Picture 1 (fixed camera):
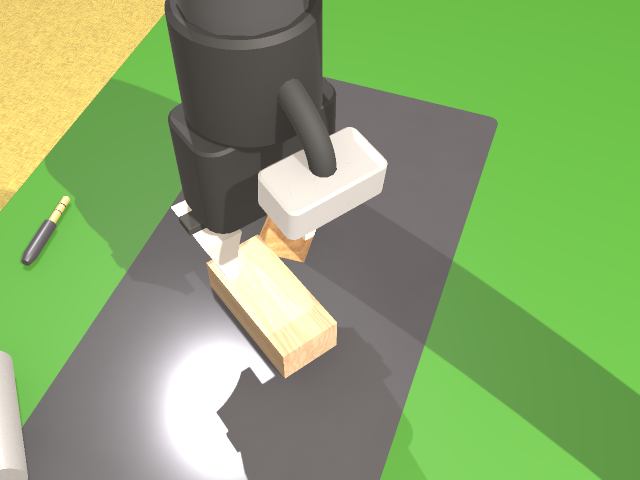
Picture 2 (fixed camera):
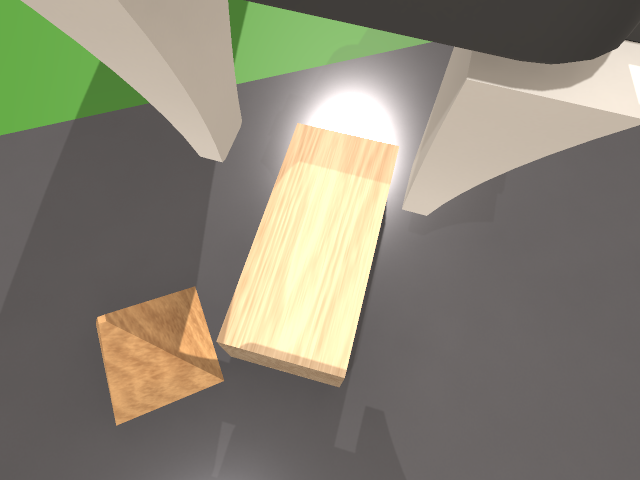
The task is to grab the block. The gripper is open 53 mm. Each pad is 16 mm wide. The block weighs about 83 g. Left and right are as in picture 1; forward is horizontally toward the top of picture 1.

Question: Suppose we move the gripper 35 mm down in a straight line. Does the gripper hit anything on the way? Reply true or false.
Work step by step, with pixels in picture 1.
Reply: Path of the gripper's tip: [266, 251] to [269, 282]
Height above the table: 76 mm to 41 mm
Nothing is in the way.
Answer: false
